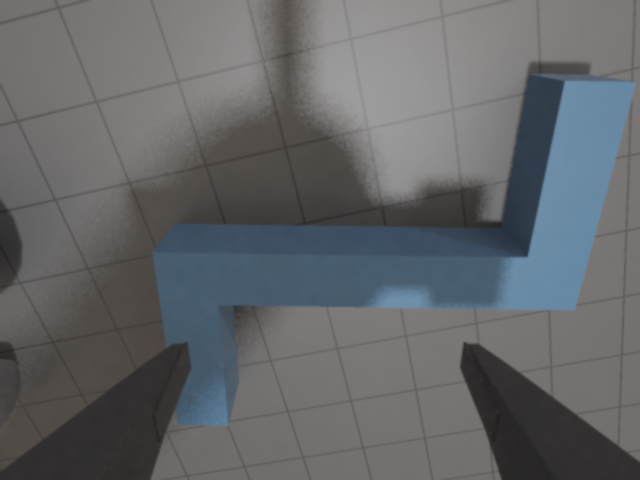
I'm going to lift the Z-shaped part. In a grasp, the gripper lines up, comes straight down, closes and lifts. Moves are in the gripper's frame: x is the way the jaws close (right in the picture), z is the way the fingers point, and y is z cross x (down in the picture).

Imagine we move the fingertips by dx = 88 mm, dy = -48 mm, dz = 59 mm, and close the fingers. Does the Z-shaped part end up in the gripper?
Yes.

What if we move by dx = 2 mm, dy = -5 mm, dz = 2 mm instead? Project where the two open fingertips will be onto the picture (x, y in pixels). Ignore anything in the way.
[197, 338] and [468, 338]

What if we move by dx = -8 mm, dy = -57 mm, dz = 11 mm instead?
[150, 169] and [446, 168]

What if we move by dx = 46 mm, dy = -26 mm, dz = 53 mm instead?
[332, 218] and [548, 218]
